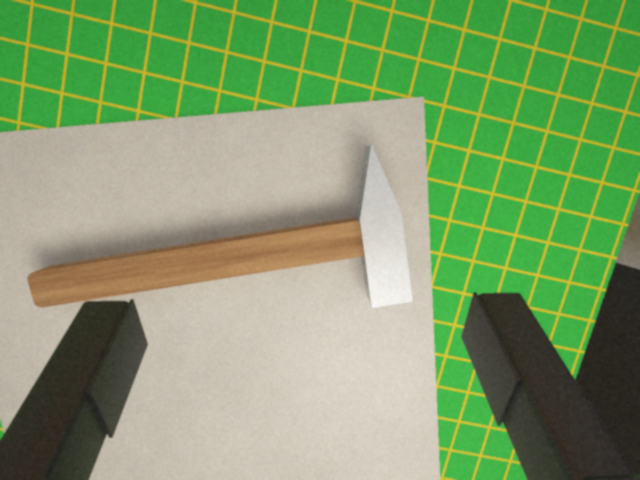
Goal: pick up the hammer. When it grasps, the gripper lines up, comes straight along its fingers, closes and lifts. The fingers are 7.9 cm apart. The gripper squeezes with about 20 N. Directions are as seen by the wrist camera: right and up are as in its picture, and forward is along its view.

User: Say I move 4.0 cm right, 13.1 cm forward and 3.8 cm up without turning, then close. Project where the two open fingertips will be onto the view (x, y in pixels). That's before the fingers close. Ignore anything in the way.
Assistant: (314, 205) and (457, 203)

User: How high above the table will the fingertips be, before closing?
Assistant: 1.8 cm

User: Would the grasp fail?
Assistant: No
